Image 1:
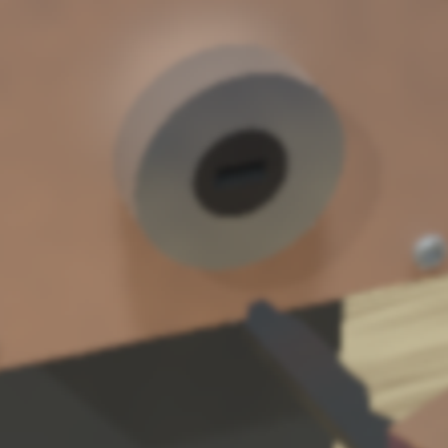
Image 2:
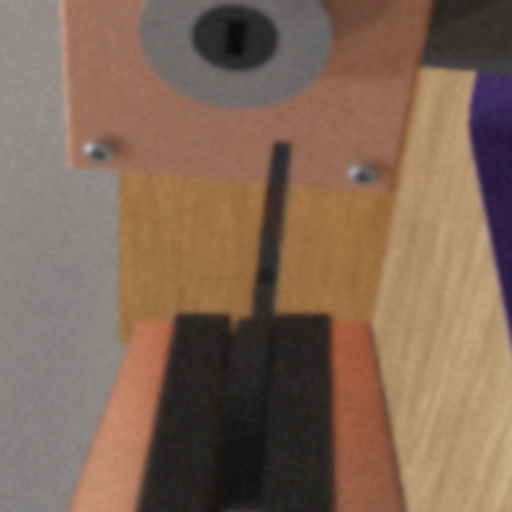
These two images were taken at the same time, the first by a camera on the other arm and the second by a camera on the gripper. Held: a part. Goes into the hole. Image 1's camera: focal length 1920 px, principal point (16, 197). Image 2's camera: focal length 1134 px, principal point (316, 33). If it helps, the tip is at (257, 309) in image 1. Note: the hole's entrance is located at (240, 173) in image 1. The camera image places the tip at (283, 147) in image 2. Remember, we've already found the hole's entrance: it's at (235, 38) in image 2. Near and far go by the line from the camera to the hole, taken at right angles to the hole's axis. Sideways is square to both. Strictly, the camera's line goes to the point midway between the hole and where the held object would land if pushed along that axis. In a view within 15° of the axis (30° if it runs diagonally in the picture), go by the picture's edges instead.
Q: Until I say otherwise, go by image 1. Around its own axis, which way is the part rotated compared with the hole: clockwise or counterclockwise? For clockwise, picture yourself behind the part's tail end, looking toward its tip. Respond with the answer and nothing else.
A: counterclockwise

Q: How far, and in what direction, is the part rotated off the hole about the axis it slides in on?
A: 6 degrees counterclockwise

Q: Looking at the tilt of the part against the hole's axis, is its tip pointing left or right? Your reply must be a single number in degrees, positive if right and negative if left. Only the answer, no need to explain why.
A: -5

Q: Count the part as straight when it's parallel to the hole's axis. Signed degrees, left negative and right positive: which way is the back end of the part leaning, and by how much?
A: +5°

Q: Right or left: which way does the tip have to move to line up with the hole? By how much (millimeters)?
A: right, 7.8 mm

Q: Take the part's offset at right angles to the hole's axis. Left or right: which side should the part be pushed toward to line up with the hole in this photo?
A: right

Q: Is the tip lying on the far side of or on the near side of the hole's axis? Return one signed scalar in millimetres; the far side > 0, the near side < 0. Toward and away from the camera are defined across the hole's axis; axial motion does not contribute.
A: 4.3

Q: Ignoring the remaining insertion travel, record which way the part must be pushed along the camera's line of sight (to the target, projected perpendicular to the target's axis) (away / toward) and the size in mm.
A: Toward, 4.3 mm
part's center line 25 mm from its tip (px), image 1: (371, 430)
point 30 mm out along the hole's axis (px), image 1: (349, 313)
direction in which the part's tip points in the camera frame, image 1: [-0.37, -0.45, 0.81]
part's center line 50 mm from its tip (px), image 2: (244, 480)
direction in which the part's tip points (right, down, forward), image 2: [0.05, -0.56, 0.83]
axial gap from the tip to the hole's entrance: 16.3 mm
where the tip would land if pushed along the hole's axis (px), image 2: (287, 67)
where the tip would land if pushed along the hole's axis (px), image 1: (204, 235)

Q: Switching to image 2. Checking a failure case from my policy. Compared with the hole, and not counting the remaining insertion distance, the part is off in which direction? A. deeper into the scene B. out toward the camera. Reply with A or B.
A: A

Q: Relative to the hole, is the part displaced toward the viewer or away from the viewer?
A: Away from the viewer
